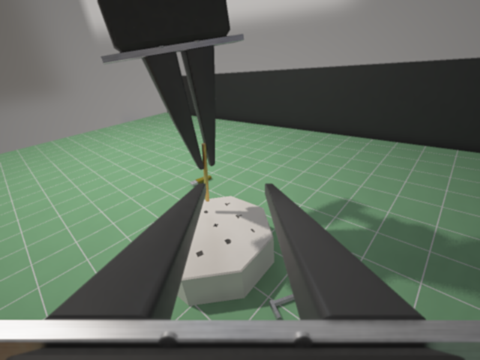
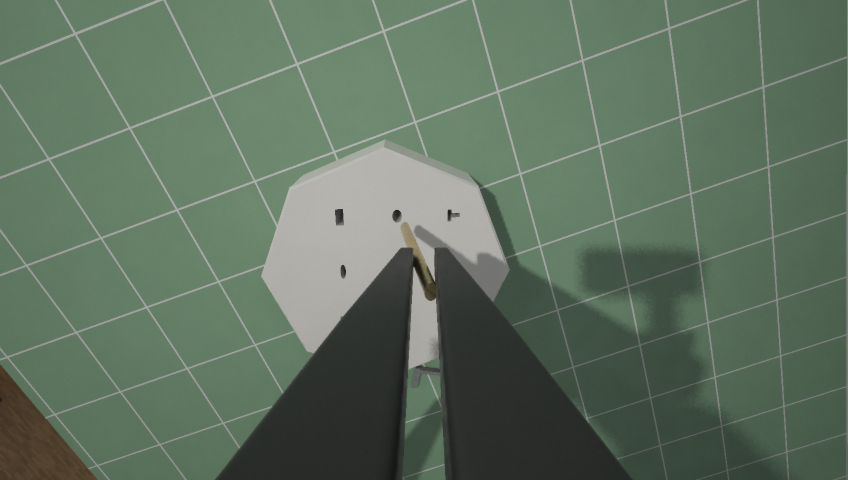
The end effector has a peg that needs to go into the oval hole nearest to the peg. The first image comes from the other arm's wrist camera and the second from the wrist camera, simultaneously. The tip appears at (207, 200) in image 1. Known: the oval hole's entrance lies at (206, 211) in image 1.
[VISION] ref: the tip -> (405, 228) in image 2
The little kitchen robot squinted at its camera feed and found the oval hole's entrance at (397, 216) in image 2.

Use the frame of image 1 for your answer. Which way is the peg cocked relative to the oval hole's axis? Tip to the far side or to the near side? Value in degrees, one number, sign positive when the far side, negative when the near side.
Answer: -1
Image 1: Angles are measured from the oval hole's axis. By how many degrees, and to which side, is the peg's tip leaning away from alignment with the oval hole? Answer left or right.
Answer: 6 degrees, left
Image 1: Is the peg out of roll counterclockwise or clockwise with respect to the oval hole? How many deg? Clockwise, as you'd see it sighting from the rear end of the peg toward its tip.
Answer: 0°
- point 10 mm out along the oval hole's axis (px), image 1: (204, 205)
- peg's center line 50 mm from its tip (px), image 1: (205, 164)
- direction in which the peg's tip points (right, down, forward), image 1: [0.01, 0.91, 0.42]
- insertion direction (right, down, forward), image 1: [0.10, 0.88, 0.46]
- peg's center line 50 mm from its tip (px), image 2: (420, 265)
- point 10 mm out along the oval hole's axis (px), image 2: (397, 221)
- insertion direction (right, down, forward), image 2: [-0.07, -0.33, 0.94]
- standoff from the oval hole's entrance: 17.5 mm
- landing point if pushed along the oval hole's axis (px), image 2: (404, 219)
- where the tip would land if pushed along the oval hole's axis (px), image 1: (209, 211)
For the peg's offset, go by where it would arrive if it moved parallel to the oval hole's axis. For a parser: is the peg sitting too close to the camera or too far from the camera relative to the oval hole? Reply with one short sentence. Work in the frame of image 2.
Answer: It is too far from the camera.
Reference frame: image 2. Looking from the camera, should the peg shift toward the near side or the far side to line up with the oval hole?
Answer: Near side
